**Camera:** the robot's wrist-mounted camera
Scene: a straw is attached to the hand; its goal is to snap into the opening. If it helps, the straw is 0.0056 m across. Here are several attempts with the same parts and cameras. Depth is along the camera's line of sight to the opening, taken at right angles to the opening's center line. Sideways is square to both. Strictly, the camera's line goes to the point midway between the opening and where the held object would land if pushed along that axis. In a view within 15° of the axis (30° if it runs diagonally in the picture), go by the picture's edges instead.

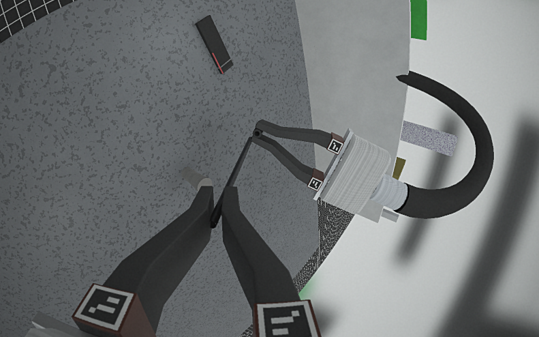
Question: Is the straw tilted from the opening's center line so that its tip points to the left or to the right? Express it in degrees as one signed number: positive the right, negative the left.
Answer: -2
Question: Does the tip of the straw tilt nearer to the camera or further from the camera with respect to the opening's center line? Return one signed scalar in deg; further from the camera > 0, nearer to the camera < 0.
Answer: 1
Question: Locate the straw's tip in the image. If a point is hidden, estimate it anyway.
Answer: (250, 138)
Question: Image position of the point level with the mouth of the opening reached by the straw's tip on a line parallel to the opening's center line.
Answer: (254, 132)

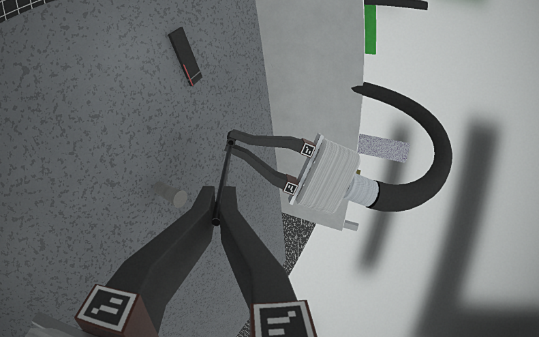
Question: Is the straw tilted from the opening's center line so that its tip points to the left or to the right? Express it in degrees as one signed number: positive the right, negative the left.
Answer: 0
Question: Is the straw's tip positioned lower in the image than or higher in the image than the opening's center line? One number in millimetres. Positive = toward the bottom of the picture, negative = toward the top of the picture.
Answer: 0.0
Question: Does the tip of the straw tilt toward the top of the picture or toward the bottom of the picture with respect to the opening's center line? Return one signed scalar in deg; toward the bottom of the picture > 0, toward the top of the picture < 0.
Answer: 0
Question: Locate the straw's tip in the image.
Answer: (229, 147)
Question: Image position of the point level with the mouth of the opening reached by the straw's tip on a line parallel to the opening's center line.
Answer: (230, 142)

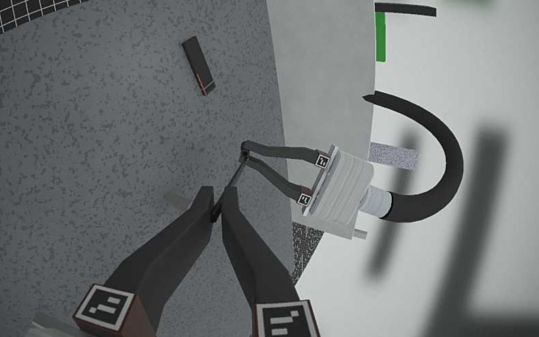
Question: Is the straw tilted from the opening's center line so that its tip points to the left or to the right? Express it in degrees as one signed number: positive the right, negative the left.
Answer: 6
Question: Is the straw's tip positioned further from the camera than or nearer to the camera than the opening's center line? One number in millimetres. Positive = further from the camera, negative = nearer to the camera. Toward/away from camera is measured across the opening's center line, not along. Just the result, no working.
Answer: 0.2
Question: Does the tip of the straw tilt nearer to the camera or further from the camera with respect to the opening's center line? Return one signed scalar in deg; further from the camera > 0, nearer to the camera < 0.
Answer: 3
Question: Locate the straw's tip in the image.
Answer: (246, 158)
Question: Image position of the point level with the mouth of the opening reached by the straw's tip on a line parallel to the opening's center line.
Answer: (246, 154)

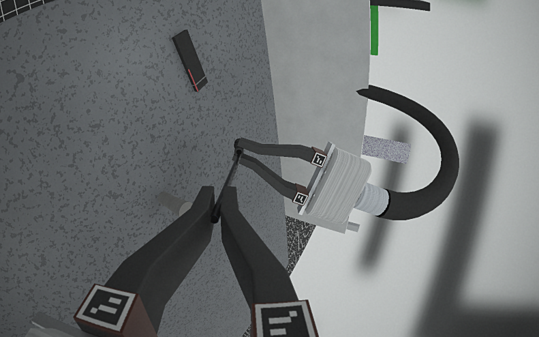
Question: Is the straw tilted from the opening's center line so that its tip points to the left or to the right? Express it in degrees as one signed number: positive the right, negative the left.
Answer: 4
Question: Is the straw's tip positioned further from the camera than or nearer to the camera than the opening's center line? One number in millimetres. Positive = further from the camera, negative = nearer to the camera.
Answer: 2.6
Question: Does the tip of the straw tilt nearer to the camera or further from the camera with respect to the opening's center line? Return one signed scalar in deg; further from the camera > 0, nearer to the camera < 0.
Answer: 4
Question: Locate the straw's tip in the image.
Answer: (238, 156)
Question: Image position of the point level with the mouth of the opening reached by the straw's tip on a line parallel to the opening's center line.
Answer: (238, 154)

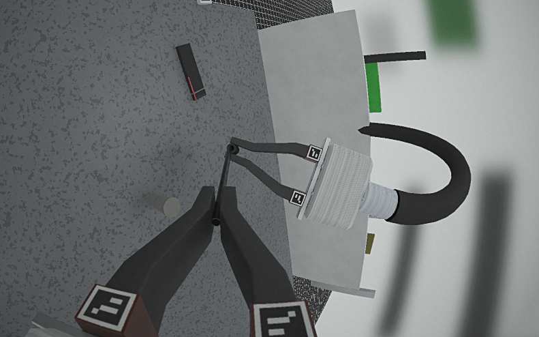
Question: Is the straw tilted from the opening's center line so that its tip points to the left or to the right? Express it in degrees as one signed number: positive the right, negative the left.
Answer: -2
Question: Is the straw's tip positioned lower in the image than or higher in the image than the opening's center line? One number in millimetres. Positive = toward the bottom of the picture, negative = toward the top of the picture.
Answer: -0.1
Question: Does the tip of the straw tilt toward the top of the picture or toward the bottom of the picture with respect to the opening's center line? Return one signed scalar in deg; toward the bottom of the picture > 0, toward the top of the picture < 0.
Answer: -18
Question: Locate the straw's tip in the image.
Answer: (229, 147)
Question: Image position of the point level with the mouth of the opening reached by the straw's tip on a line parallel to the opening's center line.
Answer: (230, 148)

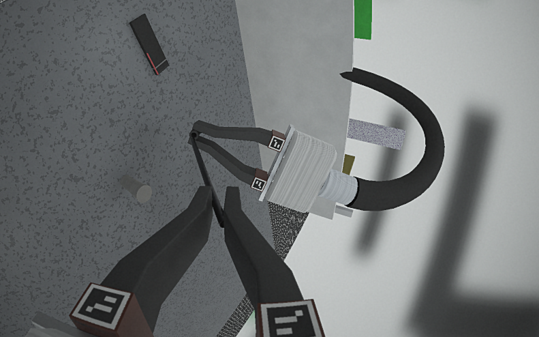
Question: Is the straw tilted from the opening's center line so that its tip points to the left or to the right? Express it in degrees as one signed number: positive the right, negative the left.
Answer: -17
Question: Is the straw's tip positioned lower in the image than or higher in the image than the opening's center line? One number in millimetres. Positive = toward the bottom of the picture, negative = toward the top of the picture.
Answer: 2.3
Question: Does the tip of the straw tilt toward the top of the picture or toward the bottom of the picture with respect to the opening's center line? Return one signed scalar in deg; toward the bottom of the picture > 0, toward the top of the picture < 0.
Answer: -1
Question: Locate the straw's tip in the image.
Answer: (192, 139)
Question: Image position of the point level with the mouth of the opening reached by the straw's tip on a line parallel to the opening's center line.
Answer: (194, 137)

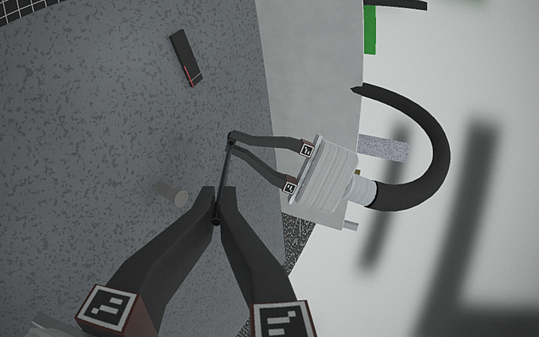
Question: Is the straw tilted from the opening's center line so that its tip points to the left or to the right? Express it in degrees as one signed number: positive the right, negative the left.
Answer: 0
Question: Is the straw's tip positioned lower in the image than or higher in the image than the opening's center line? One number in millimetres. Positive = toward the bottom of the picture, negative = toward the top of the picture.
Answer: -1.9
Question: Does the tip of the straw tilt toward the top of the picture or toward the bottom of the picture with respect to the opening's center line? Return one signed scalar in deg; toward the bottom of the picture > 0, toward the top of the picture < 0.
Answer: 0
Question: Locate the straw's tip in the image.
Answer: (229, 147)
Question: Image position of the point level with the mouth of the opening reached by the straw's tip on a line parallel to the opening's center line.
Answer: (231, 141)

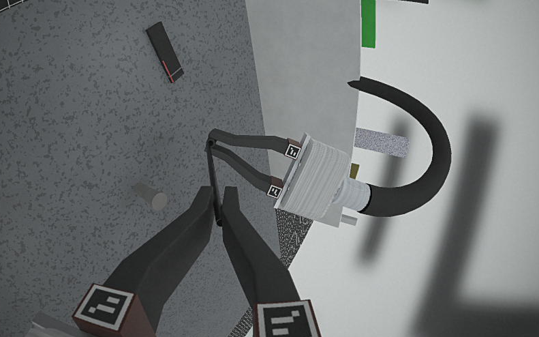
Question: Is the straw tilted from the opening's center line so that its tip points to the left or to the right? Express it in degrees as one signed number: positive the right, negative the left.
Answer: -9
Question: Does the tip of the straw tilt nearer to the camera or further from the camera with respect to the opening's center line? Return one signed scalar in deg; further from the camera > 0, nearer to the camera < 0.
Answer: 5
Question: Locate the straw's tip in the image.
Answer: (208, 145)
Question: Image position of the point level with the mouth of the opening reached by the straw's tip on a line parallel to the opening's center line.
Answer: (209, 143)
